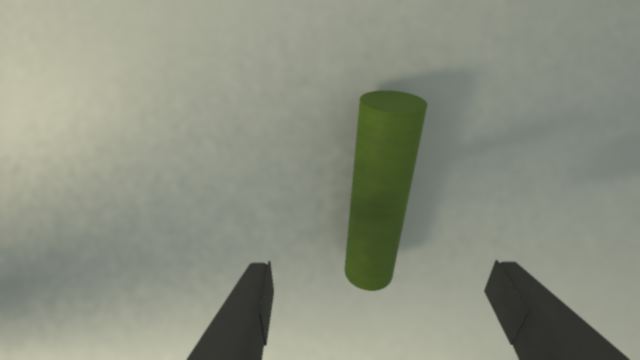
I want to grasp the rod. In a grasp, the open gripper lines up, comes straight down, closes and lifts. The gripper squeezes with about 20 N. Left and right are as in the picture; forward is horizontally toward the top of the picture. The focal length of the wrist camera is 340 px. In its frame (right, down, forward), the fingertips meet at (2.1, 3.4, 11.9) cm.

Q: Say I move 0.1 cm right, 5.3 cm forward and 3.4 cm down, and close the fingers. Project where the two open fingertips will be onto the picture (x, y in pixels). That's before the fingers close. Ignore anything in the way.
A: (275, 98) and (490, 97)

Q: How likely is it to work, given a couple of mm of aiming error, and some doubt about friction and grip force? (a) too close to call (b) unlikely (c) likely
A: c

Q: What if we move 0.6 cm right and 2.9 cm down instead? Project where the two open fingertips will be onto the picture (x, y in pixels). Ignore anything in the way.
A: (296, 224) and (476, 223)

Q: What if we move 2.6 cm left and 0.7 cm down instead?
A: (205, 260) and (411, 260)

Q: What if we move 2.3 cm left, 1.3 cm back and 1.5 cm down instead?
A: (222, 270) and (407, 269)

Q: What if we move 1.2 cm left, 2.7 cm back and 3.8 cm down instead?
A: (260, 253) and (417, 253)

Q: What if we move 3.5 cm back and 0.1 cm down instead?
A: (279, 334) and (465, 334)

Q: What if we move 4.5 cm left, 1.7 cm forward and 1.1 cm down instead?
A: (143, 219) and (360, 217)

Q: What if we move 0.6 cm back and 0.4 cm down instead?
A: (275, 279) and (480, 278)
